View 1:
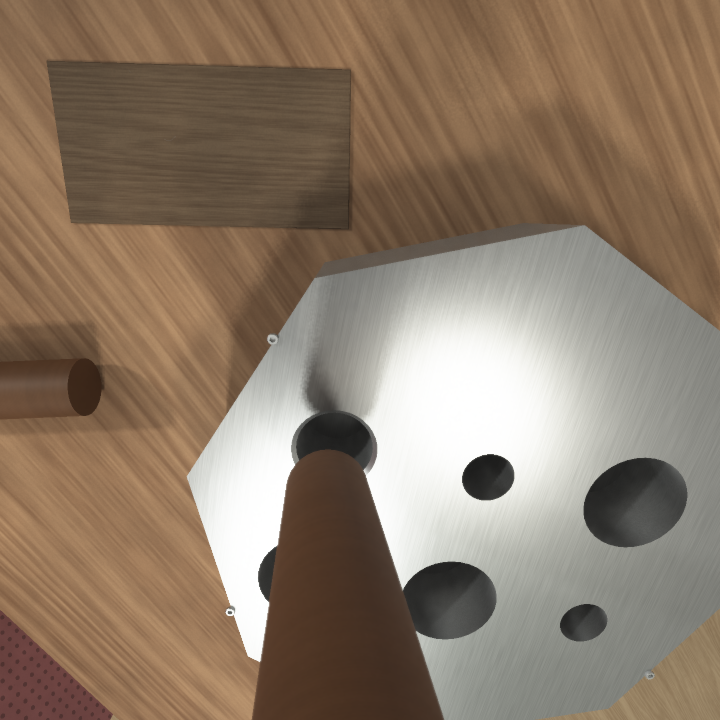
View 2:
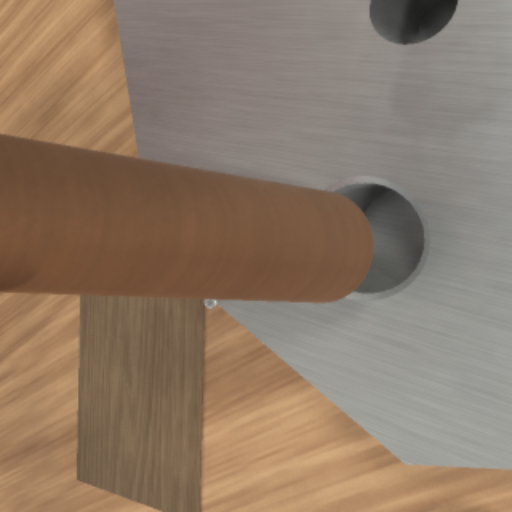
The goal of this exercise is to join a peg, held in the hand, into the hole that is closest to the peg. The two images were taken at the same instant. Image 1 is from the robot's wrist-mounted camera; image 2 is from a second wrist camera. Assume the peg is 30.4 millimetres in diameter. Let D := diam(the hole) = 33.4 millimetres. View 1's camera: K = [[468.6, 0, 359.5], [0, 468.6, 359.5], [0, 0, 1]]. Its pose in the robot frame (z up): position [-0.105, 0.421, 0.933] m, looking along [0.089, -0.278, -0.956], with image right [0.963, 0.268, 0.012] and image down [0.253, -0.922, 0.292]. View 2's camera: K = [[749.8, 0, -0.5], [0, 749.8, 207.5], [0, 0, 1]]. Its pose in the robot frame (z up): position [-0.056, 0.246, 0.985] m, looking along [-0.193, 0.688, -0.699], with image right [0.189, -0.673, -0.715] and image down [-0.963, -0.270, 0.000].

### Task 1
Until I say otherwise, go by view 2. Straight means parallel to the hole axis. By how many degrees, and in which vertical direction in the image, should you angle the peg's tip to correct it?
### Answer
6° up
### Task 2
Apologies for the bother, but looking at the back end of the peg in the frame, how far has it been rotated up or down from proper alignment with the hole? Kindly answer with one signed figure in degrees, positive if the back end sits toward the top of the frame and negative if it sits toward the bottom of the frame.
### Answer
+6°
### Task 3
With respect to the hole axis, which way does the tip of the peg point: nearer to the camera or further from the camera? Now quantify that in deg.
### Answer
nearer, 10 deg
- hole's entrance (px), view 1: [334, 450]
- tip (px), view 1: [327, 489]
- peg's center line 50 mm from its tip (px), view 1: [333, 562]
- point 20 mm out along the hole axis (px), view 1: [332, 474]
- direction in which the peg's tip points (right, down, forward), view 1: [-0.10, -0.11, 0.99]
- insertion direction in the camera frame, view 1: [-0.01, -0.29, 0.96]
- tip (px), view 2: [319, 246]
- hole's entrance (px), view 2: [361, 238]
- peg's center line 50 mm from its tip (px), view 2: [193, 233]
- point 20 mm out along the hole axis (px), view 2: [334, 240]
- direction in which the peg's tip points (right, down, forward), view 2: [0.83, 0.09, 0.55]
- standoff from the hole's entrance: 30.2 mm
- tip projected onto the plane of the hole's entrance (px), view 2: [361, 243]
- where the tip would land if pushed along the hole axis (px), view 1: [330, 450]
